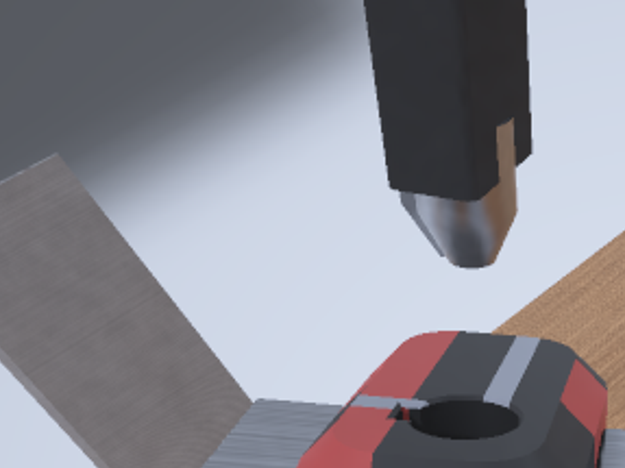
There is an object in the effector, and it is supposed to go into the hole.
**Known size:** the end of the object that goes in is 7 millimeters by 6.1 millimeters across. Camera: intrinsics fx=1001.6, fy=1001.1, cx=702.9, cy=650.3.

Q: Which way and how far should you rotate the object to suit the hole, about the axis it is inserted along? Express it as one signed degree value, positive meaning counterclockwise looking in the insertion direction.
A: +11°

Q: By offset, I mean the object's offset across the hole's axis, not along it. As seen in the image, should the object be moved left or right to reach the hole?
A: Left

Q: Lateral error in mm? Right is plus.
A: 0.9 mm

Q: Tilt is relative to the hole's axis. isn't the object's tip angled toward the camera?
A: no

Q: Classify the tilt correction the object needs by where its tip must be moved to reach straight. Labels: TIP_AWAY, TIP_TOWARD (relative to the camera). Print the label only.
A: TIP_TOWARD

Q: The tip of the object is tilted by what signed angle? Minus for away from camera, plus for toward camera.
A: -8°

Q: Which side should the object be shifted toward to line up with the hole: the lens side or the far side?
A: the lens side

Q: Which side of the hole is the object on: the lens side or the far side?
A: the far side

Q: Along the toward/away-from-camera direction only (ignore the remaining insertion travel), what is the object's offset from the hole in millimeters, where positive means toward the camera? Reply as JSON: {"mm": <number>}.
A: {"mm": -4.6}

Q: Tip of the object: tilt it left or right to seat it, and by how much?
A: Left by 2°
